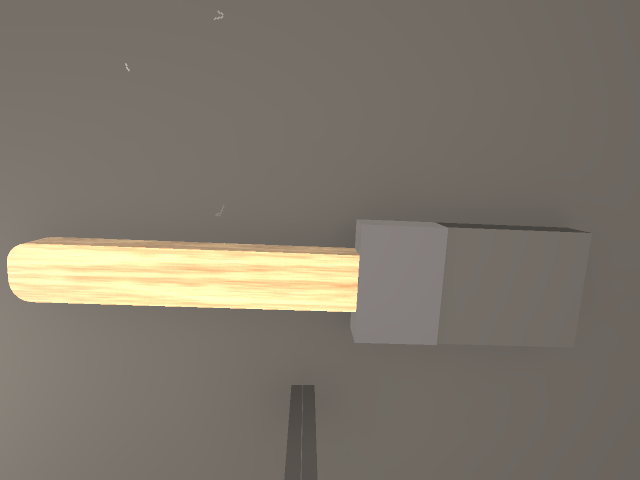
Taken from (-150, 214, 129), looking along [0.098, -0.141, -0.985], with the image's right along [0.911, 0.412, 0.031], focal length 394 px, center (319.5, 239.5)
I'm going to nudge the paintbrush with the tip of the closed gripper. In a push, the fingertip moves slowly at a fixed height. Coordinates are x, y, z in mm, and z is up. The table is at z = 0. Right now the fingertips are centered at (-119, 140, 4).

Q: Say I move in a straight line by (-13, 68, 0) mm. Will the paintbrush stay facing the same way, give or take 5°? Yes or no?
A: No
